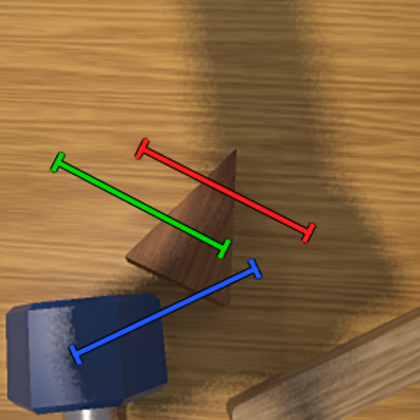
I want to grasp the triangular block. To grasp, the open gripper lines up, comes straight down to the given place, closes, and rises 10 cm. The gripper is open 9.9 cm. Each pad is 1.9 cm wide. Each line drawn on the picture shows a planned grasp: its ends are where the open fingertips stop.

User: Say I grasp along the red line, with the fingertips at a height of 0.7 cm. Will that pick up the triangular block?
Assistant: Yes.
